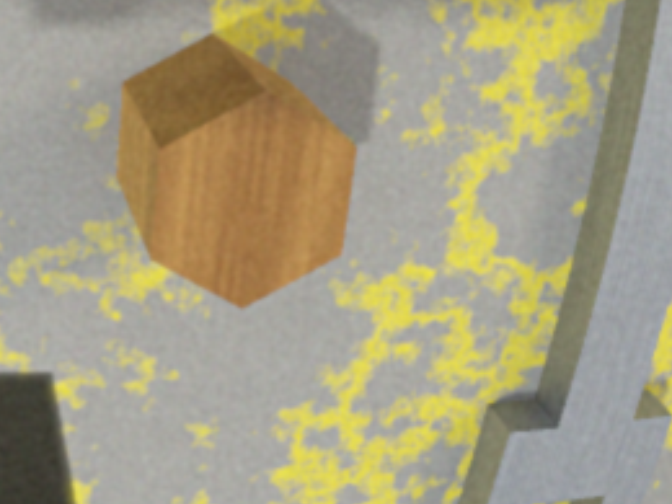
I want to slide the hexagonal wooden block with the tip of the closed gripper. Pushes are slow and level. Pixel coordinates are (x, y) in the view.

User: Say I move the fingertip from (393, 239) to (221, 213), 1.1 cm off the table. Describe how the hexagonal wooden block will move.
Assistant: It slides, and turns clockwise by about 20° (seen from above).
